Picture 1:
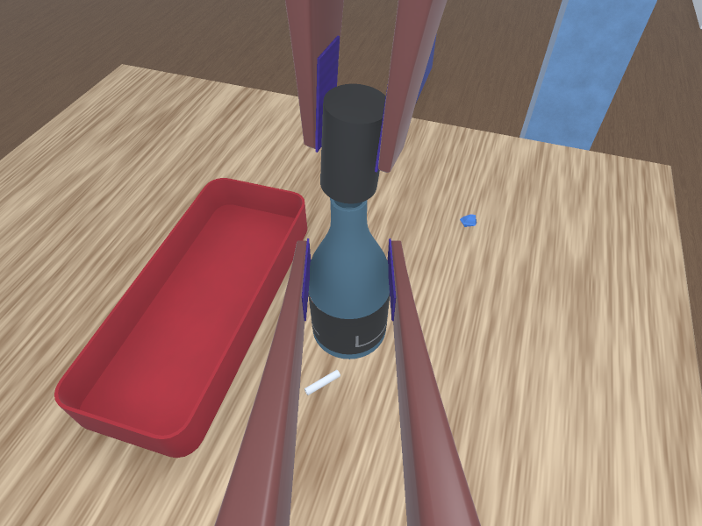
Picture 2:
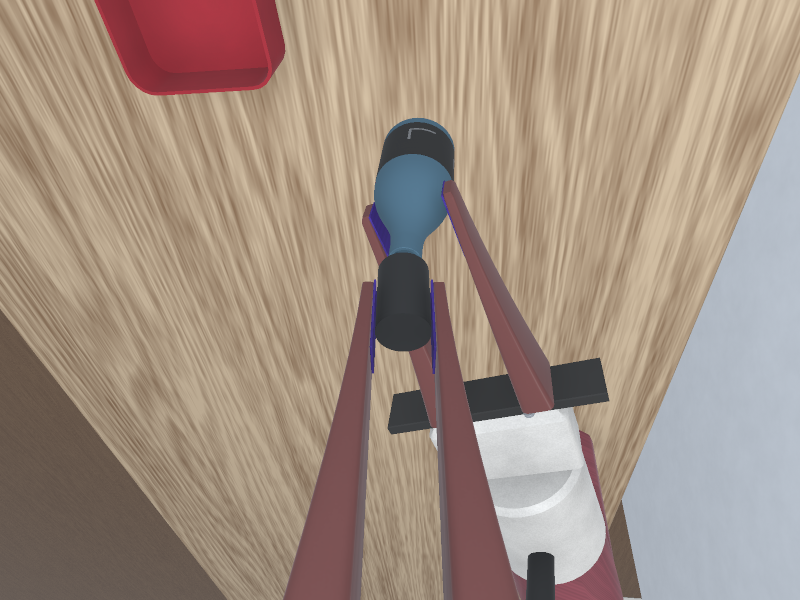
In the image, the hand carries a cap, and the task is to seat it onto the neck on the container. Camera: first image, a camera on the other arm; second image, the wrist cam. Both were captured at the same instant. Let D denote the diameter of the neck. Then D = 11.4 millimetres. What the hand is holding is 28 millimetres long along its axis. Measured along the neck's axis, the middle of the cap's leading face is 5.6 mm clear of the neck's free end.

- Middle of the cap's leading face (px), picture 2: [403, 271]
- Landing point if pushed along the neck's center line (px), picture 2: [404, 260]
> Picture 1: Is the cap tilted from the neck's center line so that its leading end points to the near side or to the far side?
Far side
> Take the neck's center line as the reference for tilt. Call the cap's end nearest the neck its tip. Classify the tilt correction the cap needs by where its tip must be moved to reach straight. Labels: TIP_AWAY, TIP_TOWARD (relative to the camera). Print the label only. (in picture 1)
TIP_TOWARD
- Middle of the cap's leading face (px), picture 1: [348, 183]
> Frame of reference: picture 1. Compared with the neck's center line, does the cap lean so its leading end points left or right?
Left
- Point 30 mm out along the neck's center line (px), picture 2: [396, 324]
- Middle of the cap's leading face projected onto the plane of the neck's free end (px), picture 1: [348, 197]
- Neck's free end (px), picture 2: [404, 260]
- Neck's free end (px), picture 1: [348, 197]
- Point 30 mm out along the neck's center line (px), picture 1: [348, 112]
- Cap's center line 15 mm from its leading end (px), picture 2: [403, 303]
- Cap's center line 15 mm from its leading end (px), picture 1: [352, 143]
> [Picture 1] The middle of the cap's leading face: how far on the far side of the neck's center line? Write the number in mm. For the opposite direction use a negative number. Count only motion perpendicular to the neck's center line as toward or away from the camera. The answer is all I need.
0
